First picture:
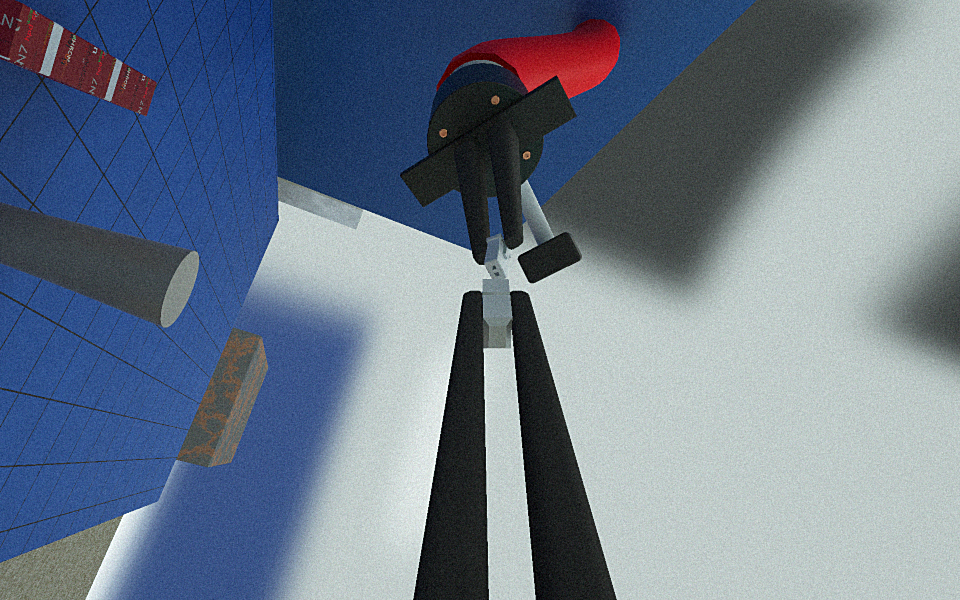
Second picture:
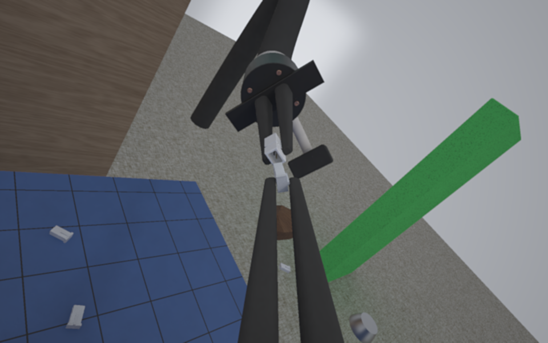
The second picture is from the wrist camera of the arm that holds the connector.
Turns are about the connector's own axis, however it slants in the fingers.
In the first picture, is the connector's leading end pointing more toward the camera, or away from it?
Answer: toward

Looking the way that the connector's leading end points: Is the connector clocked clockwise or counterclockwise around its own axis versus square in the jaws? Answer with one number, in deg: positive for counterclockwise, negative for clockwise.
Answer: 7

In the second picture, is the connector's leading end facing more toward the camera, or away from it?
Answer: away
